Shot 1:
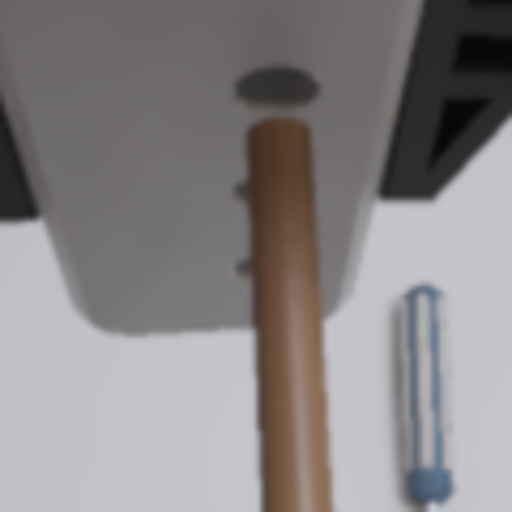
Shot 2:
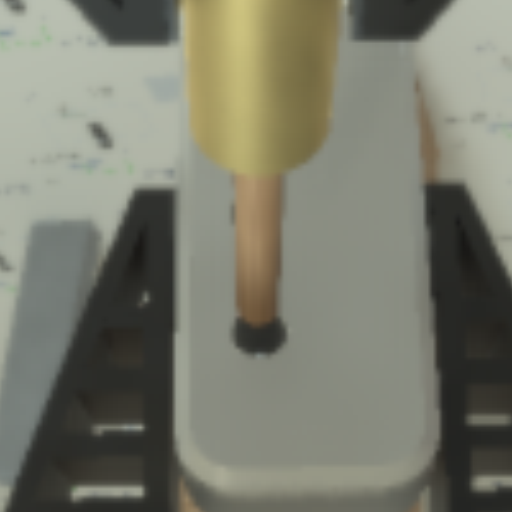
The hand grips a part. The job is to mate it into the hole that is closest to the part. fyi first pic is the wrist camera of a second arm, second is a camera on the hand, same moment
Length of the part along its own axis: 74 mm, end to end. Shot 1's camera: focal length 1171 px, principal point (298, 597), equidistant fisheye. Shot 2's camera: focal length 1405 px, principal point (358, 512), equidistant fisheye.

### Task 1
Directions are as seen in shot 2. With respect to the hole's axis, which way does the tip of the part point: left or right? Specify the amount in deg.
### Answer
1 deg left
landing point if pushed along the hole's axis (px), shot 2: (258, 315)
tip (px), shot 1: (278, 134)
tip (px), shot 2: (257, 305)
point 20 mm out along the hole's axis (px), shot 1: (292, 324)
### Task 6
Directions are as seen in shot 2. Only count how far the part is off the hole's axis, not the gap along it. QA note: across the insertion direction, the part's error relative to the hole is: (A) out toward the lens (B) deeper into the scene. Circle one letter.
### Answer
B
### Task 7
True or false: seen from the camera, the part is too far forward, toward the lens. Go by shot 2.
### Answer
False
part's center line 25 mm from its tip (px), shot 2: (259, 200)
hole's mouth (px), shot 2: (259, 331)
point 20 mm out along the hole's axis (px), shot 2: (256, 253)
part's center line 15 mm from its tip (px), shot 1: (287, 307)
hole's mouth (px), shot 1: (275, 91)
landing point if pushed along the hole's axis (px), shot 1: (276, 106)
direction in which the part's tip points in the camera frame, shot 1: [-0.05, -0.99, 0.15]
